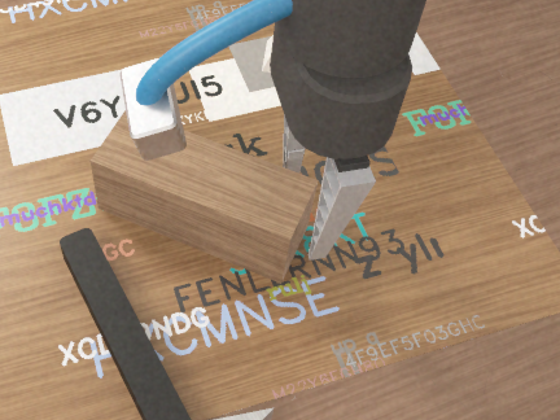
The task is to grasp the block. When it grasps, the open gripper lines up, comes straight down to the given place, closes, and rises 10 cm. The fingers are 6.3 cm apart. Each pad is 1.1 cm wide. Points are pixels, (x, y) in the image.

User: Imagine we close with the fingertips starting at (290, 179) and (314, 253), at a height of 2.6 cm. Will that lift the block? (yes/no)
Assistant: no
